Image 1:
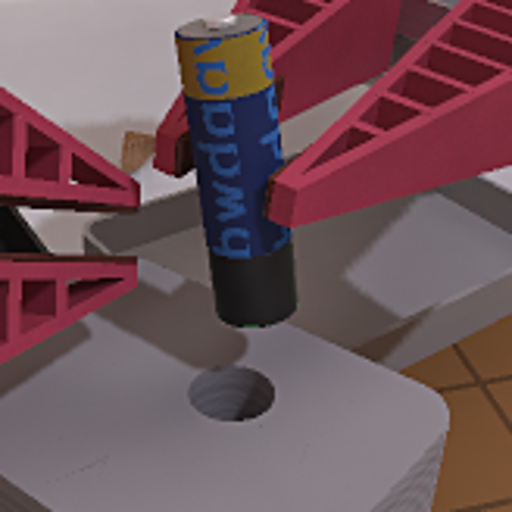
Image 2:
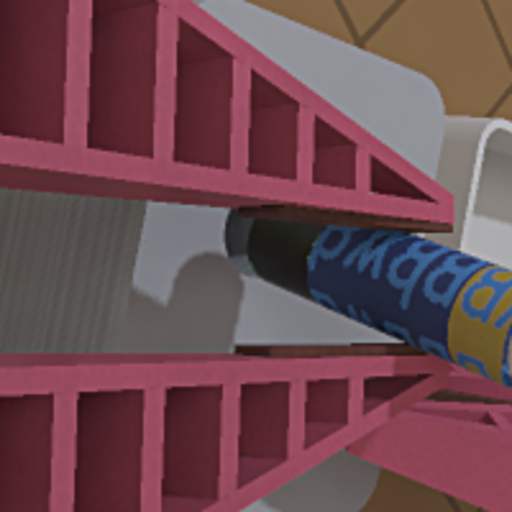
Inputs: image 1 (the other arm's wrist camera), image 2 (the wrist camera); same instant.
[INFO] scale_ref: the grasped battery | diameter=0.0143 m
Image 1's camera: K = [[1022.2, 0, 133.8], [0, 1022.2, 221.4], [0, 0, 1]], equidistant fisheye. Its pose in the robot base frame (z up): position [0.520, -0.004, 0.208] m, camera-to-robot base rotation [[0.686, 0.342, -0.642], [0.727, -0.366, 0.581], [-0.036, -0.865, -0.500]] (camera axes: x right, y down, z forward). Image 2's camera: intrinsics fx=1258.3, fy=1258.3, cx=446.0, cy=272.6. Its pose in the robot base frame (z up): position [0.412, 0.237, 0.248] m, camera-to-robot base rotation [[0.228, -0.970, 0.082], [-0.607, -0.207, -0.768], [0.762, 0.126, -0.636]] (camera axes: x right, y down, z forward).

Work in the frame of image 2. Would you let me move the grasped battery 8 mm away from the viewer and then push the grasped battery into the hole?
Not yet. Tilt the grasped battery's tail end 9° toward the top of the picture, pivoting on its leading end. Then make that move, and guide it straight in.
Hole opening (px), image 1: x=231, y=392
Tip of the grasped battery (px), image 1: x=257, y=308
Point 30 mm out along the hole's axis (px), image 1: x=234, y=246
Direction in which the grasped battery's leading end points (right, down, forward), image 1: [0.16, 0.90, 0.41]
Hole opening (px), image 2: x=260, y=231
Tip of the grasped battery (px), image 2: x=282, y=237
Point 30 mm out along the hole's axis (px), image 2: x=396, y=253
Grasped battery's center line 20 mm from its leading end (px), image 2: x=375, y=274
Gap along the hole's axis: 14 mm
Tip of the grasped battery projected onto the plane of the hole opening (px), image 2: x=224, y=228
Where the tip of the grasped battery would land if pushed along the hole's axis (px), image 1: x=255, y=370
